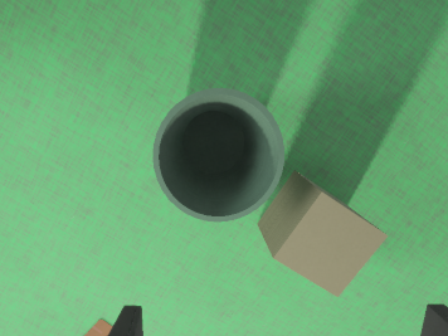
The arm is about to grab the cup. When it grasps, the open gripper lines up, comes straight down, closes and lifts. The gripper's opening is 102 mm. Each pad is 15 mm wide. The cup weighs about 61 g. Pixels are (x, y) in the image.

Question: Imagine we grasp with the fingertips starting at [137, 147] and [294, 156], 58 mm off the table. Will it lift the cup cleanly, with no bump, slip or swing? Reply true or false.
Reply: true
